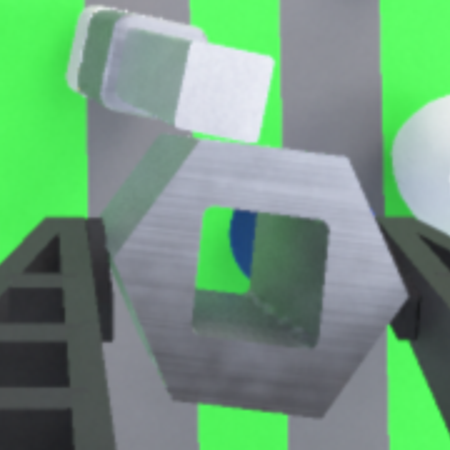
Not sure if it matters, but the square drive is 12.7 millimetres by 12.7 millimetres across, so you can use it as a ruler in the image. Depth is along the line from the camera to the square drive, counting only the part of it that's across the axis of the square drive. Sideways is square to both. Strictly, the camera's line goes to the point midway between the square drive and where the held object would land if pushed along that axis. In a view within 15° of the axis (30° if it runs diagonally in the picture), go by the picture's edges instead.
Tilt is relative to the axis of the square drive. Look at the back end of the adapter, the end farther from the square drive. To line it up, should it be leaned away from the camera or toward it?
Away
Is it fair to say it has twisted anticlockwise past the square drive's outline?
Yes
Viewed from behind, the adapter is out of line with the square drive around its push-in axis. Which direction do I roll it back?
Clockwise
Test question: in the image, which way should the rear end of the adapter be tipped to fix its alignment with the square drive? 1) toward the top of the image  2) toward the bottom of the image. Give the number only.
2
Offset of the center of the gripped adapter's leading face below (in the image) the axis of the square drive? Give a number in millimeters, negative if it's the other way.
19.1
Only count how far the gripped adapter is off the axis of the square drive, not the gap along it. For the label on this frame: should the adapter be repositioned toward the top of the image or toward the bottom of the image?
Top
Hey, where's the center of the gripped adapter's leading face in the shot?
(205, 238)
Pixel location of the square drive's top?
(224, 92)
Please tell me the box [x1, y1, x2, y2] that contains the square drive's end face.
[173, 40, 274, 144]
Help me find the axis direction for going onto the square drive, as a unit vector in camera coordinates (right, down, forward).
[-0.16, 0.01, 0.99]
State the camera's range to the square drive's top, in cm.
19.7 cm
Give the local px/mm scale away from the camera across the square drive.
6.7
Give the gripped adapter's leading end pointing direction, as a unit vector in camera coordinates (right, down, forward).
[-0.02, 0.12, 0.99]
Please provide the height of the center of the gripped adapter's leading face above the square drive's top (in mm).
12.1 mm
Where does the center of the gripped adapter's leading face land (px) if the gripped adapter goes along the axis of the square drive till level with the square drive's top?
(182, 221)
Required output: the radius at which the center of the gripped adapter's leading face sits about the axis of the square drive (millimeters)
19.4 mm
